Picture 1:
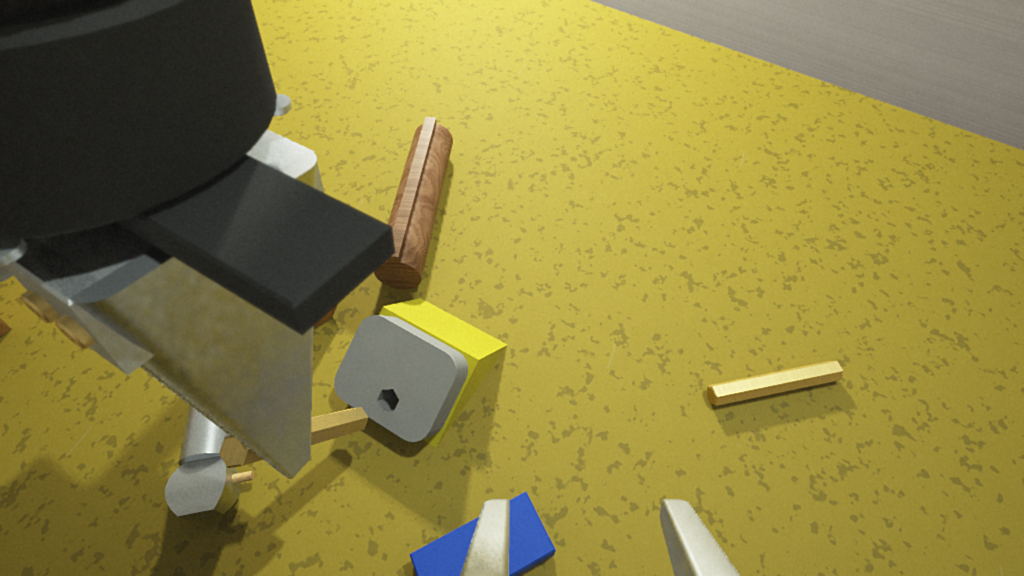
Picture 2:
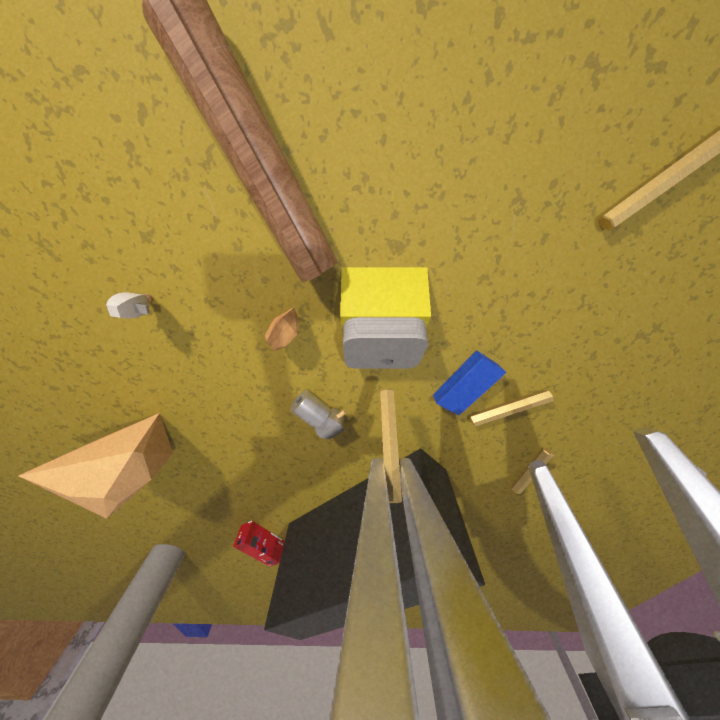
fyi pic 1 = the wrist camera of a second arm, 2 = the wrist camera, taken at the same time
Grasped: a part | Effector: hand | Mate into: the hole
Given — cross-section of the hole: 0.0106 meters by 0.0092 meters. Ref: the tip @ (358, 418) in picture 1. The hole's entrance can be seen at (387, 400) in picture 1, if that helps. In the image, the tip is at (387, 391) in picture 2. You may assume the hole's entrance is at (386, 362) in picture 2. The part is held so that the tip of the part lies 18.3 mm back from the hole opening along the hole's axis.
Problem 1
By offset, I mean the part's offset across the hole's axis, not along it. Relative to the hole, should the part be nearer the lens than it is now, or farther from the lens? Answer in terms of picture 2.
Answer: Nearer

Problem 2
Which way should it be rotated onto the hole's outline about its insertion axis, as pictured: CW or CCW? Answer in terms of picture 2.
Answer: CW

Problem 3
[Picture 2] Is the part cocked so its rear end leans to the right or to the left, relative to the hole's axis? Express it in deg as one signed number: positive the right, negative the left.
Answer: 0.4

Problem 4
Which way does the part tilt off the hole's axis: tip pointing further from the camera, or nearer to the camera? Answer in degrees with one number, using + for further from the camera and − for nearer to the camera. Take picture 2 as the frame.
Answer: -0.5

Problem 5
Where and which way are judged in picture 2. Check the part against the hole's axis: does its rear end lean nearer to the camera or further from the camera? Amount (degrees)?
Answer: Further, 0.5°
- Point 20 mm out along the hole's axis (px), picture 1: (361, 405)
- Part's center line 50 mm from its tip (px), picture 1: (265, 442)
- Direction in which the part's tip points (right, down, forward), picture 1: [0.27, 0.10, 0.96]
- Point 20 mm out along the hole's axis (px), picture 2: (387, 390)
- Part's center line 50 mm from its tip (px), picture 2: (392, 476)
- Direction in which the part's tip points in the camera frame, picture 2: [-0.01, -0.89, 0.45]
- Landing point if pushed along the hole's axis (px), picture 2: (385, 365)
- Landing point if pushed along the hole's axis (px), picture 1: (382, 413)

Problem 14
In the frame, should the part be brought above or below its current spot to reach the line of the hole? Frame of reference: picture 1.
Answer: Above

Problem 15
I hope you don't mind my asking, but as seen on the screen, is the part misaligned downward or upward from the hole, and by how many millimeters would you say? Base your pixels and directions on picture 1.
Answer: Downward, 5 mm

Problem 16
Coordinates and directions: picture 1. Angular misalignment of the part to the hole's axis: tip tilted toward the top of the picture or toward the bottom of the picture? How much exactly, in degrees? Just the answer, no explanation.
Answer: Up, 0.7°
